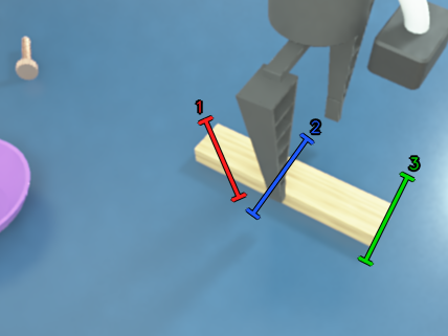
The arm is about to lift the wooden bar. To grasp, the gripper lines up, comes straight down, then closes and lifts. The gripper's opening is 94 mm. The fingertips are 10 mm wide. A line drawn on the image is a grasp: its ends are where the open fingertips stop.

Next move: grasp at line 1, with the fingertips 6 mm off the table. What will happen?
It slips out as the fingers close.
